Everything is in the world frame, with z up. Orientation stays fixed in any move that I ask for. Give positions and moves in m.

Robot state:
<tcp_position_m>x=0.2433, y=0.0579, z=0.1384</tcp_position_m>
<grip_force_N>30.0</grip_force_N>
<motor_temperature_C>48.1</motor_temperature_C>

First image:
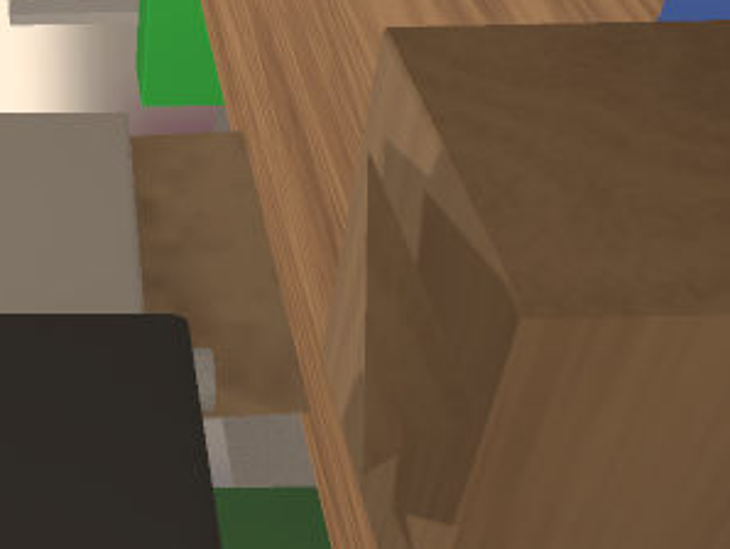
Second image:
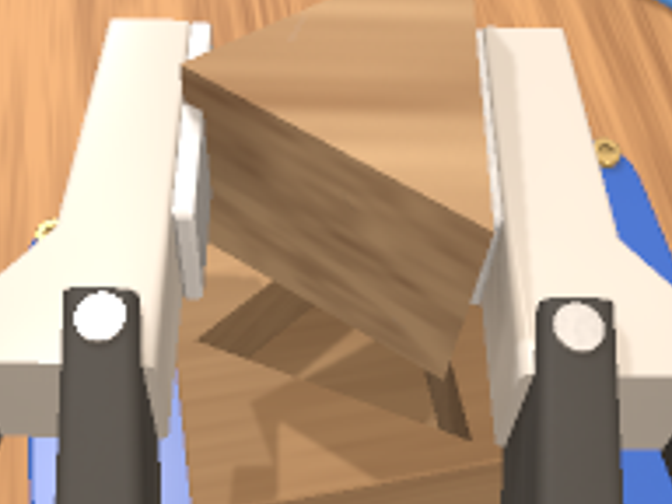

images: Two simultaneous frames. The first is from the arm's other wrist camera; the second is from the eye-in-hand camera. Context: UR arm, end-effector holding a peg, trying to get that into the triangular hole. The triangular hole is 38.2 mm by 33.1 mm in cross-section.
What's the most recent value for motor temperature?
48.1 C
